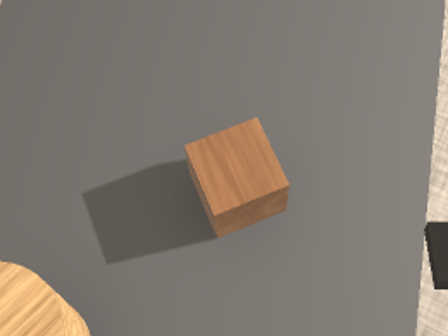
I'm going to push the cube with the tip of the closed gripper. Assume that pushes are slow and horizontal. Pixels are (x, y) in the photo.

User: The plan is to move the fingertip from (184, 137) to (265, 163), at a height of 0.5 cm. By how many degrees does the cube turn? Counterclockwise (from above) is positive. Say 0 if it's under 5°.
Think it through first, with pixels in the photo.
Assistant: In the photo, it goes mostly right.
The center of mass is at (236, 178). Projected to the push's height, it's at (237, 188).
The push's line passes above the center of mass.
Pushing right, above the center of mass, turns it clockwise.
Answer: -30
